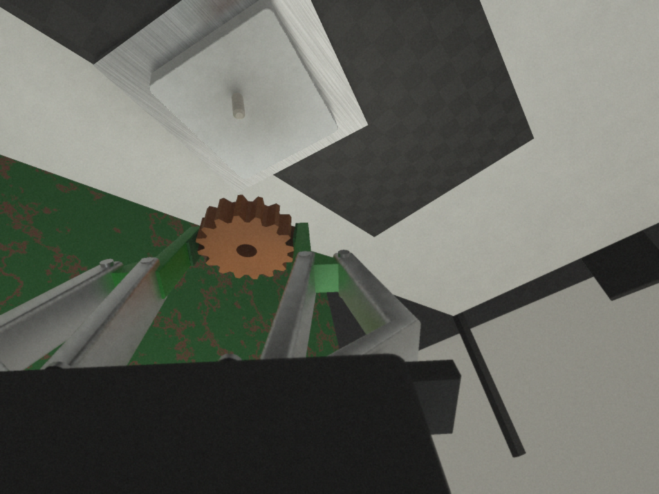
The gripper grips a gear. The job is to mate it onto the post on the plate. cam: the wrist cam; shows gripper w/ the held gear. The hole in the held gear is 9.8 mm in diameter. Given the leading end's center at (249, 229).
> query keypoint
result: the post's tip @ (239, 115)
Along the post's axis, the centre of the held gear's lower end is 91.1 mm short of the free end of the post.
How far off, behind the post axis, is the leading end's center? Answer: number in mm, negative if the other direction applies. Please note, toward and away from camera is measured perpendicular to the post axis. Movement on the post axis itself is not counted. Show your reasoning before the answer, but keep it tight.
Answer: Leading end at (249, 229), post at (239, 115)
Gap along the axis ≈ 91.1 mm
Pushed straight on, it lands at (238, 119)
Its miss has a component of 3.5 px away from the viewer
Scale that way ≈ 1.35 px/mm
Offset = 3.5 / 1.35 = 2.6 mm
Final answer: +2.6
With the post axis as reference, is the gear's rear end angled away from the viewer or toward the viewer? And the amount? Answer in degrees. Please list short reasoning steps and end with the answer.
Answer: Leading end at (249, 229)
10 mm back along its center line: (247, 244)
If it were straight, that would be at (251, 245)
The difference has a component of 1.3 px toward the viewer
At about 1.17 px/mm, that's 1.3 / 1.17 = 1.1 mm
Its rear end leans asin(1.1 / 10) = 6° that way, so its leading end points away from the viewer
Final answer: toward, 6 degrees
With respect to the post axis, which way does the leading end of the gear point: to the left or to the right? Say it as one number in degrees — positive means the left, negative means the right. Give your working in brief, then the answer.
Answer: Leading end at (249, 229)
10 mm back along its center line: (247, 244)
If it were straight, that would be at (251, 245)
The difference has a component of 3.7 px to the left
At about 2.09 px/mm, that's 3.7 / 2.09 = 1.8 mm
Its rear end leans asin(1.8 / 10) = 10° that way, so its leading end points to the right
Final answer: -10
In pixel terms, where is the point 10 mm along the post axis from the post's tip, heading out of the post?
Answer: (240, 125)
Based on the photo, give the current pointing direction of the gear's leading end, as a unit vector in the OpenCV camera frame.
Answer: [-0.04, -0.76, 0.65]
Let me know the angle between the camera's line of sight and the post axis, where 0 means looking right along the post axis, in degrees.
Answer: 35 degrees
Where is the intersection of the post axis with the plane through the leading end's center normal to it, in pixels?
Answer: (251, 226)
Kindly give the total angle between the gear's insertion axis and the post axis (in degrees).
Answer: 12 degrees
